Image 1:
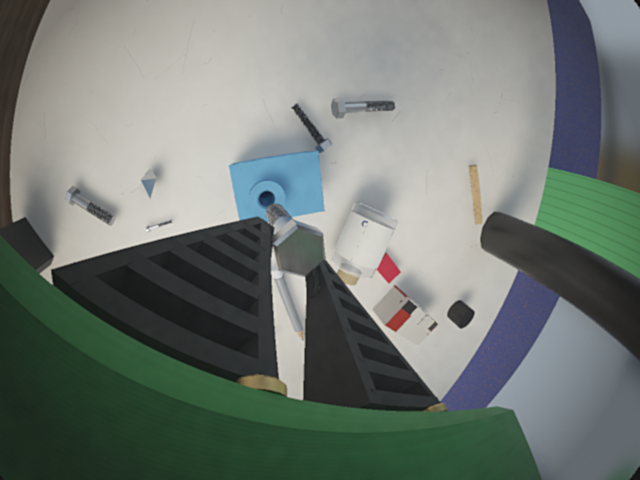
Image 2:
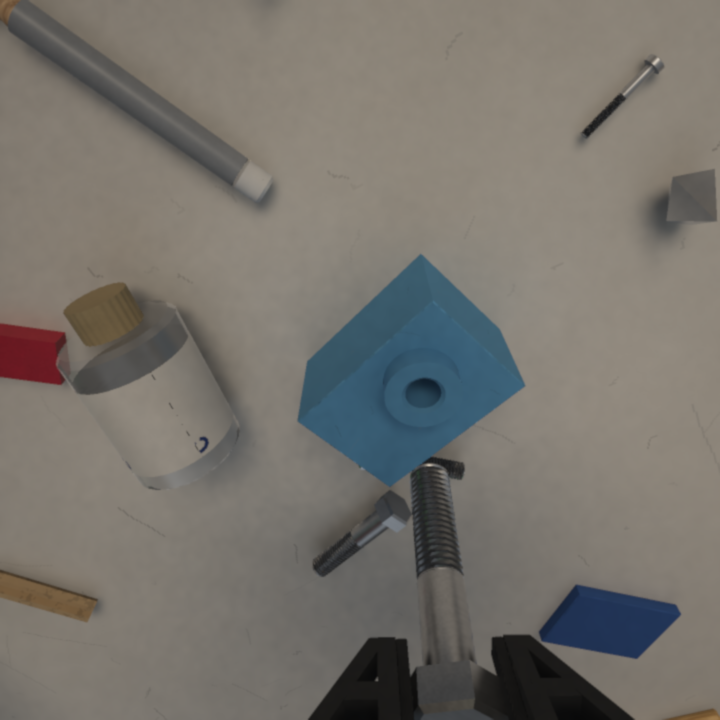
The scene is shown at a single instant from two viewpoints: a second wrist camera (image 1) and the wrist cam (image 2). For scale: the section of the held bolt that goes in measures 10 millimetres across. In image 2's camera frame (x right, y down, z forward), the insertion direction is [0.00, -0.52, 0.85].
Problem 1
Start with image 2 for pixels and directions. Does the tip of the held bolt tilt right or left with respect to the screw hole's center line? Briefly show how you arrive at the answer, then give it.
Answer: Tip at (429, 476)
50 mm back along its center line: (452, 689)
If it were straight, that would be at (459, 682)
The difference has a component of 8.5 px left
At about 5.84 px/mm, that's 8.5 / 5.84 = 1.5 mm
Its tail end leans asin(1.5 / 50) = 2° that way, so its tip points right
Answer: Right

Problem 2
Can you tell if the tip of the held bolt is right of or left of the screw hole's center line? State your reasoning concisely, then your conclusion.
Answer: Tip at (429, 476), screw hole at (423, 395)
Gap along the axis ≈ 33.7 mm
Pushed straight in, it lands at (417, 397)
Its miss has a component of 6.5 px left
Scale that way ≈ 3.33 px/mm
Offset = 6.5 / 3.33 = 2.0 mm
Answer: Left

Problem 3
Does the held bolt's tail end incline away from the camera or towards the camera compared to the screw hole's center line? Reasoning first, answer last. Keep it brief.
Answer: Tip at (429, 476)
50 mm back along its center line: (452, 689)
If it were straight, that would be at (459, 682)
The difference has a component of 5.9 px away from the camera
At about 3.13 px/mm, that's 5.9 / 3.13 = 1.9 mm
Its tail end leans asin(1.9 / 50) = 2° that way, so its tip points towards the camera
Answer: Away
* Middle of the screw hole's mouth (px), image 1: (267, 199)
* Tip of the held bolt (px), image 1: (275, 212)
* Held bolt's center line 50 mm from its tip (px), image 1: (296, 245)
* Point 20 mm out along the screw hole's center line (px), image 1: (269, 205)
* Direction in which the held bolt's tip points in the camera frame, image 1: [-0.30, -0.31, 0.90]
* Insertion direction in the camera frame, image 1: [-0.25, -0.33, 0.91]
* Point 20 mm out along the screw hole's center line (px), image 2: (430, 438)
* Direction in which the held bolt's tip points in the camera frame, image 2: [0.02, -0.56, 0.83]
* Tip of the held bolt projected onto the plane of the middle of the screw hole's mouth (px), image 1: (270, 199)

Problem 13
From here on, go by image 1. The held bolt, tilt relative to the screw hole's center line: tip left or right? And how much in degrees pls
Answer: Left, 3°

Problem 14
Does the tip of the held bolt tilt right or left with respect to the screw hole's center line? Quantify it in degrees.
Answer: Left, 3°
